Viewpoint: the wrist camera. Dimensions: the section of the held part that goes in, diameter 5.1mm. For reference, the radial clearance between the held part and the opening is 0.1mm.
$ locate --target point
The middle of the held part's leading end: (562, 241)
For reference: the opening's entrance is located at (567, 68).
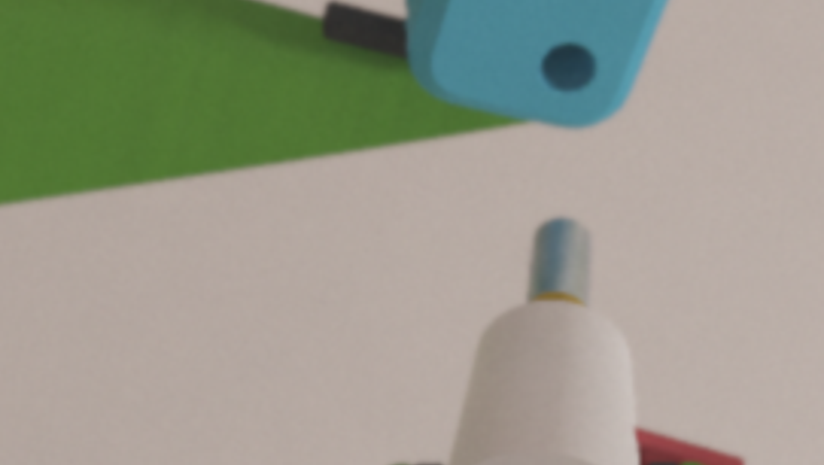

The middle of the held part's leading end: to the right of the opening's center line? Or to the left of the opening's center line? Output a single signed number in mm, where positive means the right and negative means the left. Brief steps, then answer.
Leading end at (562, 241), opening at (567, 68)
Gap along the axis ≈ 24.9 mm
Pushed straight in, it lands at (535, 90)
Its miss has a component of 36.3 px to the left
Scale that way ≈ 10.5 px/mm
Offset = 36.3 / 10.5 = 3.5 mm
Final answer: -3.5

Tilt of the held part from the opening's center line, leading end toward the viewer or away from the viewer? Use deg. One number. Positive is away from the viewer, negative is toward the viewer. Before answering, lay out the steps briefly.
Leading end at (562, 241)
20 mm back along its center line: (550, 393)
If it were straight, that would be at (591, 396)
The difference has a component of 8.4 px toward the viewer
At about 10.21 px/mm, that's 8.4 / 10.21 = 0.8 mm
Its rear end leans asin(0.8 / 20) = 2° that way, so its leading end points away from the viewer
Final answer: 2

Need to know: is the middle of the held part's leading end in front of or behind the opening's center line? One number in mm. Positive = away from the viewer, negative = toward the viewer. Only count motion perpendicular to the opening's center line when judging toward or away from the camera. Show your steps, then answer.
Leading end at (562, 241), opening at (567, 68)
Gap along the axis ≈ 24.9 mm
Pushed straight in, it lands at (535, 90)
Its miss has a component of 15.1 px away from the viewer
Scale that way ≈ 9.08 px/mm
Offset = 15.1 / 9.08 = 1.7 mm
Final answer: 1.7

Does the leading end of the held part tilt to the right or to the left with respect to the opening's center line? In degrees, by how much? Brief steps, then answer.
Leading end at (562, 241)
20 mm back along its center line: (550, 393)
If it were straight, that would be at (591, 396)
The difference has a component of 39.7 px to the left
At about 13.47 px/mm, that's 39.7 / 13.47 = 2.9 mm
Its rear end leans asin(2.9 / 20) = 8° that way, so its leading end points to the right
Final answer: 8 degrees right

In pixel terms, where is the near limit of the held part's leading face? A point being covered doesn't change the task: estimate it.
(557, 216)

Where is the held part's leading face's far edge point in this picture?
(567, 266)

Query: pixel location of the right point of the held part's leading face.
(592, 237)

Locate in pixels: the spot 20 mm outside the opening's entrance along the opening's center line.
(593, 184)

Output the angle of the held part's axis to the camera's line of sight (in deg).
35

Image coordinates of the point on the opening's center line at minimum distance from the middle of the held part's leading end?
(600, 217)
